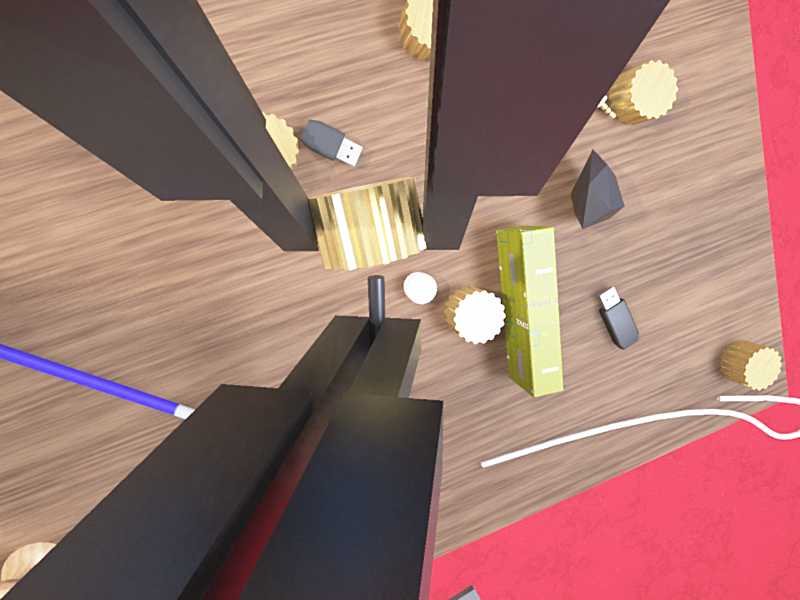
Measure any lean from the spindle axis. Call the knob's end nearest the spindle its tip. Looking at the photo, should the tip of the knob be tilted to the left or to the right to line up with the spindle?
To the left.

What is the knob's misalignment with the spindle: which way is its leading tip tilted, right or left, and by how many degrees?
Right, 10 degrees

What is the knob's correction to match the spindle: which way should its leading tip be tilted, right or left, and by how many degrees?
Left, 10 degrees
